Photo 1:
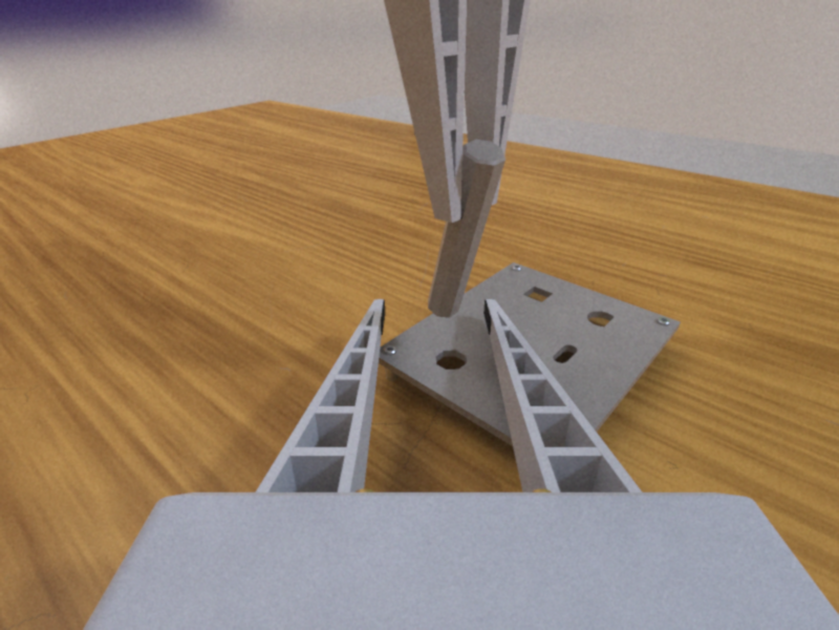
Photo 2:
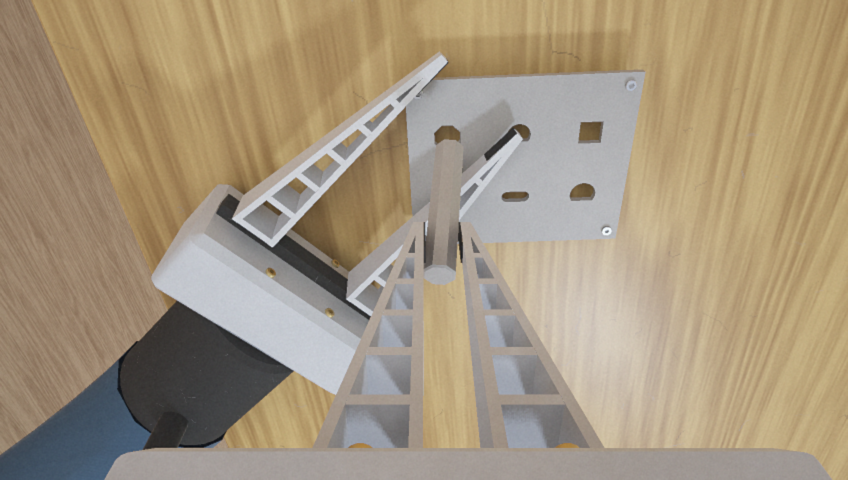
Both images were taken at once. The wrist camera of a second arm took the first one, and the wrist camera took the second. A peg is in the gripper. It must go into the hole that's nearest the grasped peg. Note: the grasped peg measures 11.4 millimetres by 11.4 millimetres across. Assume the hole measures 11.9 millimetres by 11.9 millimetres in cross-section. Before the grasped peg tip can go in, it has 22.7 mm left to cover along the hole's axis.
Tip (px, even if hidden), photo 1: (442, 306)
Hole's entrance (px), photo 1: (450, 359)
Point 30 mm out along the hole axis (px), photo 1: (452, 294)
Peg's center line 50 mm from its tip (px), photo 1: (472, 196)
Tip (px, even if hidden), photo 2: (449, 149)
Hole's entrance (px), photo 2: (447, 138)
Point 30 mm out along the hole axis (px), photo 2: (450, 166)
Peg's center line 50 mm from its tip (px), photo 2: (441, 242)
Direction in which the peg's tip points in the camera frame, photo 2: [0.09, -0.78, 0.62]
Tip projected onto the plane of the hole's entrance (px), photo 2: (447, 128)
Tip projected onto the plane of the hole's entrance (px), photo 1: (442, 354)
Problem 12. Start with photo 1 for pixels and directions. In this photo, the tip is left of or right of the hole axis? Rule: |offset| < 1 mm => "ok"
Left
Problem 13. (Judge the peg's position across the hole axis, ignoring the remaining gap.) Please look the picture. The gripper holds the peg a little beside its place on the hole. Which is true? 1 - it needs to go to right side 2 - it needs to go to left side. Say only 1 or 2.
1
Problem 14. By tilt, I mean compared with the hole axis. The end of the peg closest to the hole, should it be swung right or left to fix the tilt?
It should be swung right.
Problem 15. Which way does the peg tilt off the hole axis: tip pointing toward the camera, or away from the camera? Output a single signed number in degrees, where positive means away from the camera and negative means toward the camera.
16
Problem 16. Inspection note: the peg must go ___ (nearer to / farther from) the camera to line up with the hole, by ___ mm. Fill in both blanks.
Nearer to, 3.1 mm
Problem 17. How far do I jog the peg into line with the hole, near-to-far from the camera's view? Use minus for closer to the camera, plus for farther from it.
-3.1 mm
